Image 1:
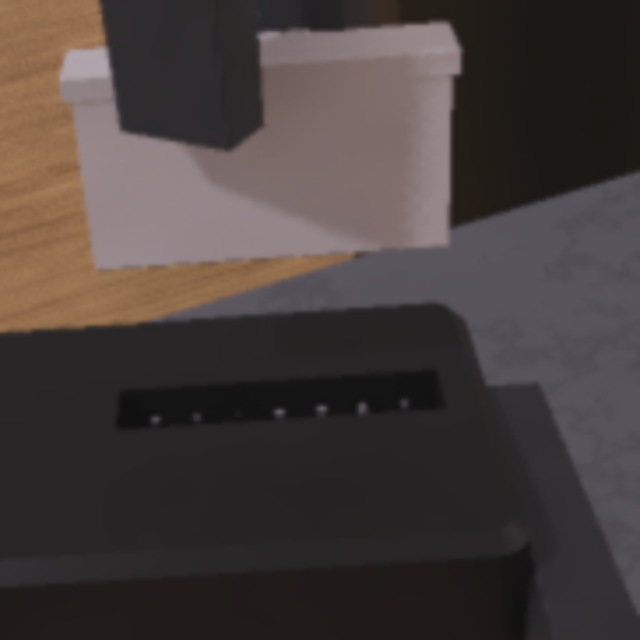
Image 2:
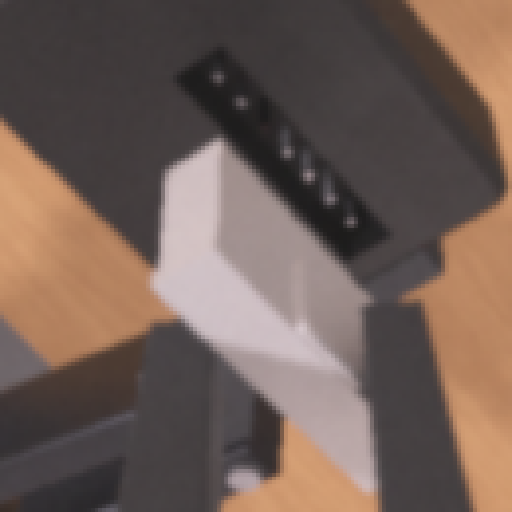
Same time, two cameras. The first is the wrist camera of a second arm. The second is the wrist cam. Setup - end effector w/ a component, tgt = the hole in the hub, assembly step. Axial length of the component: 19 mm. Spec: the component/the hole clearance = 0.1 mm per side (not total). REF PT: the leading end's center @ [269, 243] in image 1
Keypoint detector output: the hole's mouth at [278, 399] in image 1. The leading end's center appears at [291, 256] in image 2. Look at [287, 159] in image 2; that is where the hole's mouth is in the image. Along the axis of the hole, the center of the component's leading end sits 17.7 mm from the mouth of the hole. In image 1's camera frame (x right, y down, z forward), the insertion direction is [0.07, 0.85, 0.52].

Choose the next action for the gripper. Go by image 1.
It's lined up and straight, so push it straight in.

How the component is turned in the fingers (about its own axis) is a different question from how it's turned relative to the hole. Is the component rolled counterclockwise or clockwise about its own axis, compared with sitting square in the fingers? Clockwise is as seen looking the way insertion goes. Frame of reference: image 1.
Counterclockwise

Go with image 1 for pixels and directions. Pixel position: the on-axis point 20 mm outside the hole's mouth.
[268, 221]

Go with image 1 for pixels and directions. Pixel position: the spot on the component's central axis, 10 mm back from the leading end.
[263, 144]

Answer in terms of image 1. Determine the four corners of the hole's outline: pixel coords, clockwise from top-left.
[119, 390], [436, 369], [447, 408], [115, 430]

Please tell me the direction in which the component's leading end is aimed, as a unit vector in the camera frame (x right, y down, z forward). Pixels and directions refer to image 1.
[0.07, 0.85, 0.52]

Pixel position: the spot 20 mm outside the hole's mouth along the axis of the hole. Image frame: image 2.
[291, 270]

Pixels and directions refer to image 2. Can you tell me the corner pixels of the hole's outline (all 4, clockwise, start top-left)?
[172, 77], [222, 43], [393, 235], [345, 263]

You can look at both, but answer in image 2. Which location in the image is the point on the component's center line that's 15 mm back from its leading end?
[294, 353]

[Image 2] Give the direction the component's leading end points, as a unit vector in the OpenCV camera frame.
[0.00, -0.62, 0.79]

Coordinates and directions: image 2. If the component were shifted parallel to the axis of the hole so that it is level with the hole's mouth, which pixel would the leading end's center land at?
[287, 159]

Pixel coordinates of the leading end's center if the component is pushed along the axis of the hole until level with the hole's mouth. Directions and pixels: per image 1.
[278, 398]
